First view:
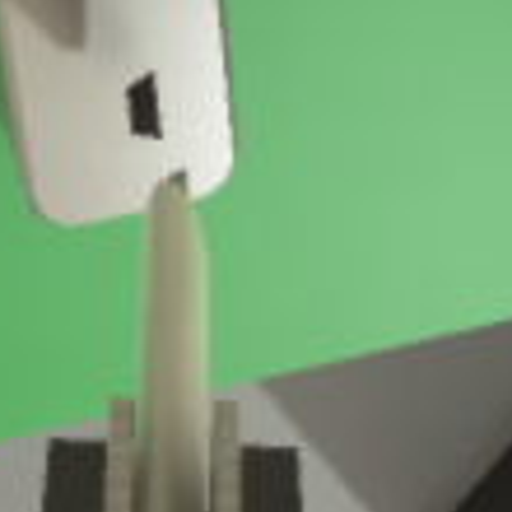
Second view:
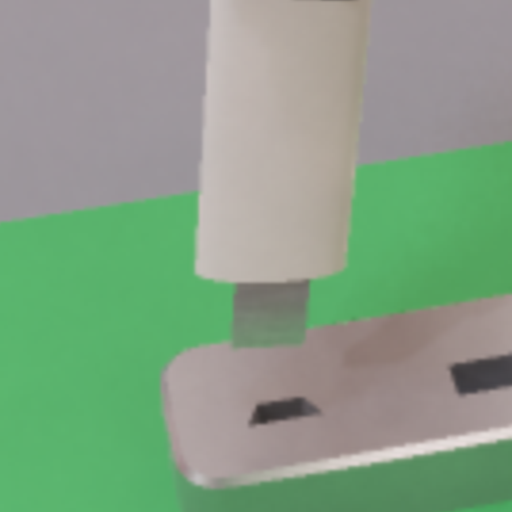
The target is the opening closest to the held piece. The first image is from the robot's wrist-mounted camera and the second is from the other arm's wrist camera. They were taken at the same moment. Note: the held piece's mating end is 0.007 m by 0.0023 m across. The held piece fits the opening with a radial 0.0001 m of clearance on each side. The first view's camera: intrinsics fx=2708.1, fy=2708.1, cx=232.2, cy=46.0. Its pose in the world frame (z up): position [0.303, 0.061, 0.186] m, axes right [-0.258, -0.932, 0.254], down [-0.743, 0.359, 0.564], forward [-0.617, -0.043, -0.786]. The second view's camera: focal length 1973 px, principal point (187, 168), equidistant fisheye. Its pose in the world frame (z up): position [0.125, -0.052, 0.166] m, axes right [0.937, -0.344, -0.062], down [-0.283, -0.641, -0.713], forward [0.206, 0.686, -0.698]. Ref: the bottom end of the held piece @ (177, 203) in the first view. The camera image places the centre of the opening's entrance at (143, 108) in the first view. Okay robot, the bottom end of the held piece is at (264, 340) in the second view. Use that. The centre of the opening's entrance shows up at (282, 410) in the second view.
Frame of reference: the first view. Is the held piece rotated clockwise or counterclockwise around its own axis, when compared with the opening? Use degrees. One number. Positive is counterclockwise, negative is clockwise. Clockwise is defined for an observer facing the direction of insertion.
0
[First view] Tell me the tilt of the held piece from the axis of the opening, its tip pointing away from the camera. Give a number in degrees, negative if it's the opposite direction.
11
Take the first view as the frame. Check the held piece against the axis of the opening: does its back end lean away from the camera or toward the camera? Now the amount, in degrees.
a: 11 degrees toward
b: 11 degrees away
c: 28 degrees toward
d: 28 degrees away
a
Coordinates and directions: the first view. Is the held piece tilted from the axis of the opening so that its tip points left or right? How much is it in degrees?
right, 12 degrees
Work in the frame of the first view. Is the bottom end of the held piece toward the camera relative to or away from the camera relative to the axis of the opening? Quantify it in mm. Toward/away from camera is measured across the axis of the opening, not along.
away, 1.4 mm
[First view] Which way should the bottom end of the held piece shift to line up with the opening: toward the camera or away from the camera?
toward
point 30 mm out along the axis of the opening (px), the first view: (238, 350)
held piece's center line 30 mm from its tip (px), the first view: (171, 435)
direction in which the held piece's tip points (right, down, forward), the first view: [-0.01, -0.48, 0.88]
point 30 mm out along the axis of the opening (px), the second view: (273, 193)
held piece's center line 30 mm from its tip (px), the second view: (288, 51)
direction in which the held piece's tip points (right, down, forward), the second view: [-0.05, 0.87, 0.49]
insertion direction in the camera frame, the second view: [0.06, 0.71, 0.70]
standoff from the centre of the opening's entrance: 10.8 mm
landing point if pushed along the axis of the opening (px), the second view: (268, 412)
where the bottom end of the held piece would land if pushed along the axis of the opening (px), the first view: (145, 122)
